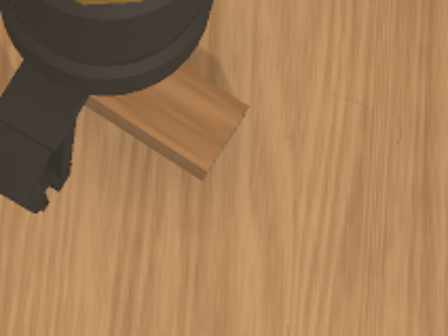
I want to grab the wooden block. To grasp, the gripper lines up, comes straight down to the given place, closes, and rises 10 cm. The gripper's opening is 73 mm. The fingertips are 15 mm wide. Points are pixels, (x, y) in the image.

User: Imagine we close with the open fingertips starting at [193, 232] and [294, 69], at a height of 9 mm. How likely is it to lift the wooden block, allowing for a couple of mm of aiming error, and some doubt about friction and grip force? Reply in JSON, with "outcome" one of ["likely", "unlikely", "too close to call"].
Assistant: {"outcome": "too close to call"}
